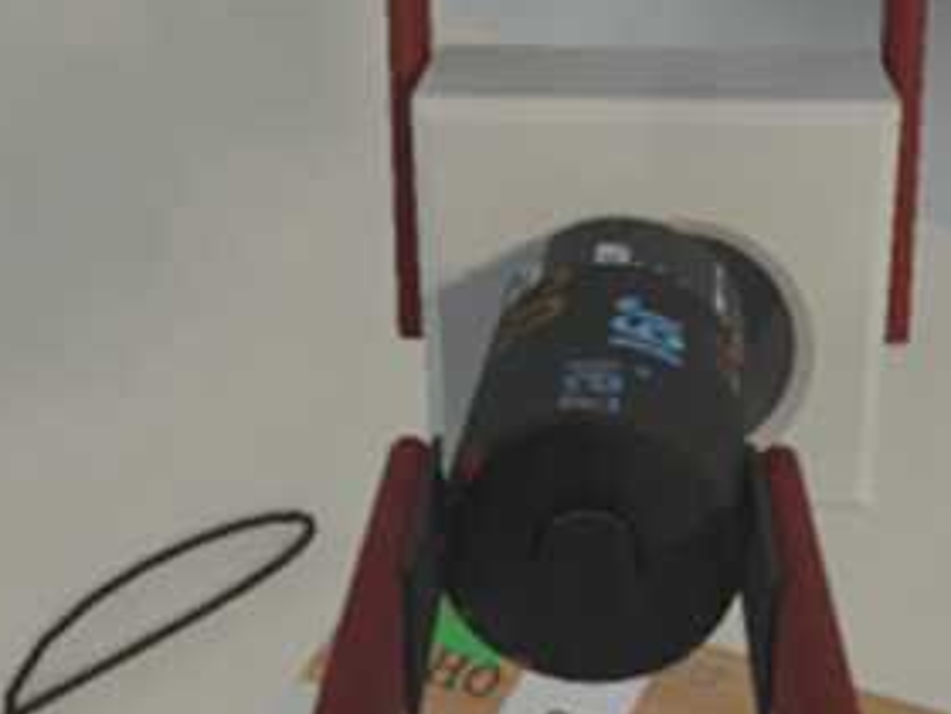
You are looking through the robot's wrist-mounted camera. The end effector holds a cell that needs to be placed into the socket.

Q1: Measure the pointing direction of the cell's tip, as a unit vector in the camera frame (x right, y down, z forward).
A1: [0.04, -0.49, 0.87]

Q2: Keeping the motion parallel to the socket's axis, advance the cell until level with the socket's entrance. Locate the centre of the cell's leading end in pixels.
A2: (622, 330)

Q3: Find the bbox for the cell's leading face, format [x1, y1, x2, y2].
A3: [501, 215, 743, 444]

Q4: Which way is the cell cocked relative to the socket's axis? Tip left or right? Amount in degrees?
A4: 2.2° right

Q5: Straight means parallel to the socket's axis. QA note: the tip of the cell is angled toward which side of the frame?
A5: Right

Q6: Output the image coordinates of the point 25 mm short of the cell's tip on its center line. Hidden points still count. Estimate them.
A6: (607, 430)

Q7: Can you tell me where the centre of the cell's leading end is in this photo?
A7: (621, 333)

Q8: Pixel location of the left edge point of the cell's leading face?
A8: (500, 330)

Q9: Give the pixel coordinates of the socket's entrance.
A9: (674, 356)

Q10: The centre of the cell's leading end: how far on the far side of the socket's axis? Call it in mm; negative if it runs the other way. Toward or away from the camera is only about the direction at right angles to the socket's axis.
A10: -3

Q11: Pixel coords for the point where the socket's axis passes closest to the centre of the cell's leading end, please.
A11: (675, 359)

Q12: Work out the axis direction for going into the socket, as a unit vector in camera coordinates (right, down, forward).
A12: [0.00, -0.46, 0.89]

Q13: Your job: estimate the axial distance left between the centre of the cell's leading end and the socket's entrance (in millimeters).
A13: 1

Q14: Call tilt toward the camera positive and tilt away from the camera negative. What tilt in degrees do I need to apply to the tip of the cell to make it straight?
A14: -1.8°

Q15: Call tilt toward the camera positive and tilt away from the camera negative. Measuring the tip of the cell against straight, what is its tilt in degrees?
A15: +1.8°

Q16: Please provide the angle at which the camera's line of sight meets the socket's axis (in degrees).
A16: 20.1

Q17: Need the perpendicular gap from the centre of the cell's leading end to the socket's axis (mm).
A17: 6

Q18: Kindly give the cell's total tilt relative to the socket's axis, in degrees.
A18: 2.9
